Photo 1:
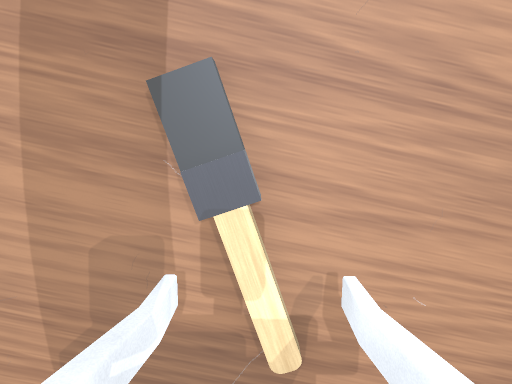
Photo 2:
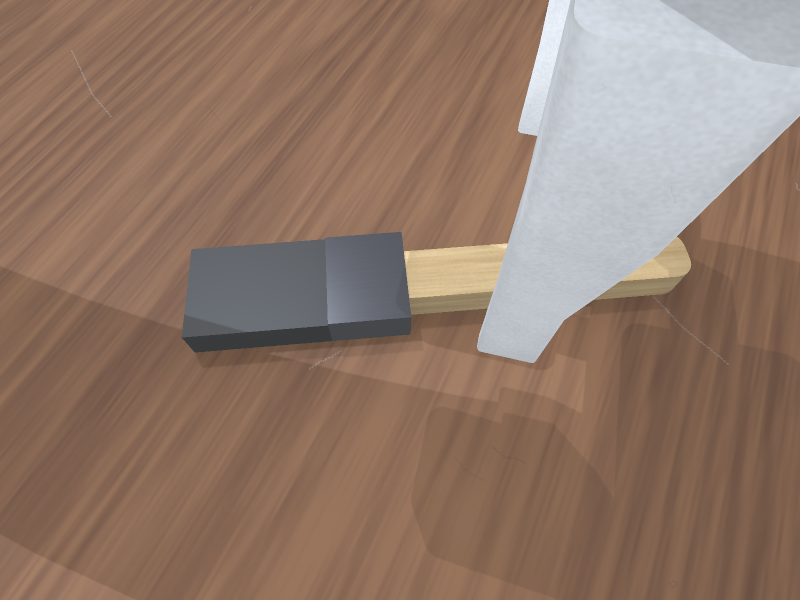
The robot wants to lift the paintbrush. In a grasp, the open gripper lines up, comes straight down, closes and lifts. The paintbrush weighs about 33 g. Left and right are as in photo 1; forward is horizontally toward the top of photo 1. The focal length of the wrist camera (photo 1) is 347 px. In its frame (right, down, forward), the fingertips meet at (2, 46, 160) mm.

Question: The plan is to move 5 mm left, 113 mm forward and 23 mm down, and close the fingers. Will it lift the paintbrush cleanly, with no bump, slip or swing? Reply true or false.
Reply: false

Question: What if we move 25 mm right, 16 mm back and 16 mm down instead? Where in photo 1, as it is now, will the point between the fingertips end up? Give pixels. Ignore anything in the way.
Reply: (308, 306)

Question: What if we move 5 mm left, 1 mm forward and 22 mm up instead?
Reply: (246, 314)
